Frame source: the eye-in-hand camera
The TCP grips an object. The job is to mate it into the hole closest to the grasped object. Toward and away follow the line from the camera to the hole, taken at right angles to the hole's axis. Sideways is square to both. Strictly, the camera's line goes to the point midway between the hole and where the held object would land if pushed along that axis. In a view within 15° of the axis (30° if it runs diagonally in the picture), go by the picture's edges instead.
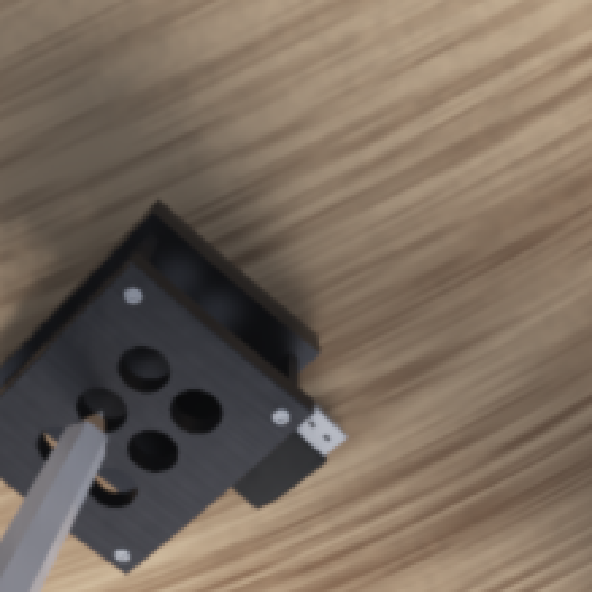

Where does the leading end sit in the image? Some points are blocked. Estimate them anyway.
[100, 413]
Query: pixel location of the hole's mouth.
[101, 410]
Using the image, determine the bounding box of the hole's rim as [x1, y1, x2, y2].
[75, 387, 127, 432]
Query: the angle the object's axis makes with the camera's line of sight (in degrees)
30
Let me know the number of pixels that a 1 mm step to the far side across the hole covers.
3.5
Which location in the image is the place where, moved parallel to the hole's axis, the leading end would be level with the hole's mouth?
[101, 410]
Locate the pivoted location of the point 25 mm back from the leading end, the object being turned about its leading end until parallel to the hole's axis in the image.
[79, 466]
